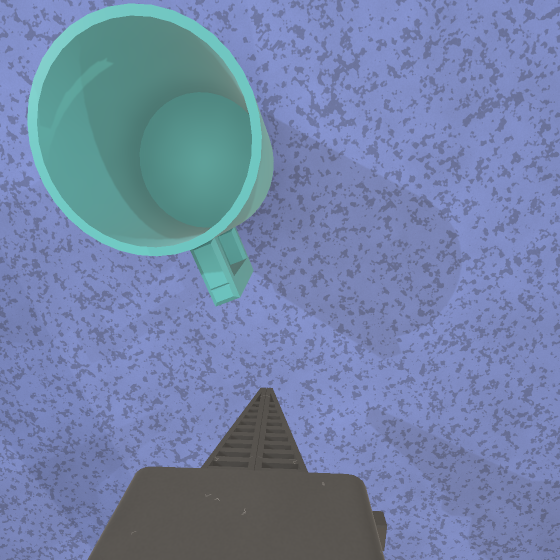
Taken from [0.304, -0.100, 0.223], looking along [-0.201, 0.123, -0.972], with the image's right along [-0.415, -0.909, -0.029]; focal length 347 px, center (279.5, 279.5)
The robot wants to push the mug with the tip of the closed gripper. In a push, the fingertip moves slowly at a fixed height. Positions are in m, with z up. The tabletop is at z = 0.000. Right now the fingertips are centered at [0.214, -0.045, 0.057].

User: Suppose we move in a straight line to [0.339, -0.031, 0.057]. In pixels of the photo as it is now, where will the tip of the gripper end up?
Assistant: [126, 189]

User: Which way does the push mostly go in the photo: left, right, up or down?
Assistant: up

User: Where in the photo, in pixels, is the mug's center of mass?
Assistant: [191, 167]

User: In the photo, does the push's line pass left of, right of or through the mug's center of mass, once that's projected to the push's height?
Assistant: Left of it

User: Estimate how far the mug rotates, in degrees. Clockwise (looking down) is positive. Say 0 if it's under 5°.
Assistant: 31

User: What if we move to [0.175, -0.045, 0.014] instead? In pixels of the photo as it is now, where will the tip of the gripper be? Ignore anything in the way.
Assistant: [295, 408]

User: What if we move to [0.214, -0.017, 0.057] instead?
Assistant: [219, 414]

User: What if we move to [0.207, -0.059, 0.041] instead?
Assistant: [294, 382]

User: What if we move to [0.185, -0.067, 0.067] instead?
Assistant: [326, 438]

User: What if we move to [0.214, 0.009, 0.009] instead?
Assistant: [200, 385]

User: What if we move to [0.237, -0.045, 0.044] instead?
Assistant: [251, 350]

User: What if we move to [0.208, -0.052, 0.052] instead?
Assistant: [282, 397]
